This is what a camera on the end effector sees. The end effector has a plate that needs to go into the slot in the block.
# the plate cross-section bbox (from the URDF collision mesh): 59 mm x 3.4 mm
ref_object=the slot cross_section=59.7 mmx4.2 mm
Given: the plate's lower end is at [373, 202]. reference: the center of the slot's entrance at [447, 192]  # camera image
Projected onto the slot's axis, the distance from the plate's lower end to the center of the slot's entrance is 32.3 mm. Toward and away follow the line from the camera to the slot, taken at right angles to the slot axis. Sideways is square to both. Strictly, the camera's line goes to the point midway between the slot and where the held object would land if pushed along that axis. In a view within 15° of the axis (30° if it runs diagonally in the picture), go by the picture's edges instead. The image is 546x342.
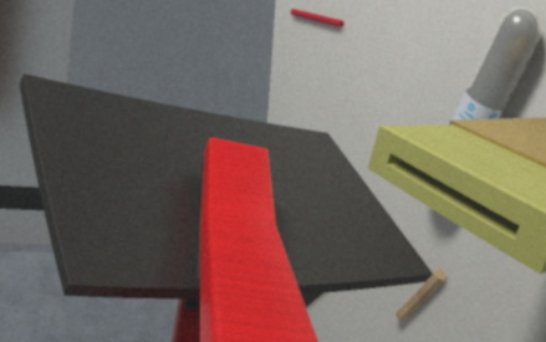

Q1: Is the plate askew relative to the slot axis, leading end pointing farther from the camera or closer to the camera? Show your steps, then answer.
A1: Leading end at [373, 202]
50 mm back along its center line: [234, 193]
If it were straight, that would be at [220, 212]
The difference has a component of 13.0 px closer to the camera
At about 2.05 px/mm, that's 13.0 / 2.05 = 6.3 mm
Its tail end leans asin(6.3 / 50) = 7° that way, so its leading end points farther from the camera
So: Farther

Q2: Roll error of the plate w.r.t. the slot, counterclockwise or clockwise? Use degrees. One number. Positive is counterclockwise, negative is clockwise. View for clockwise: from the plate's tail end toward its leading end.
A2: -19

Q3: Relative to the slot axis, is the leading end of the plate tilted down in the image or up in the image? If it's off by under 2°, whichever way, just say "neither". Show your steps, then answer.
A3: Leading end at [373, 202]
50 mm back along its center line: [234, 193]
If it were straight, that would be at [220, 212]
The difference has a component of 18.9 px up in the image
At about 4.09 px/mm, that's 18.9 / 4.09 = 4.6 mm
Its tail end leans asin(4.6 / 50) = 5° that way, so its leading end points down in the image
So: Down

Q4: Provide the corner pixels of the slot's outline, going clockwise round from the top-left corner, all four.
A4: [390, 153], [519, 225], [514, 238], [386, 163]

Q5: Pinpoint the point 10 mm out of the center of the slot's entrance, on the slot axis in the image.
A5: [426, 195]

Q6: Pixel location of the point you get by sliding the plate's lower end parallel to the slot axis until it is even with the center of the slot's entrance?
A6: [447, 193]

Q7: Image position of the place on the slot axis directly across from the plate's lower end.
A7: [373, 201]
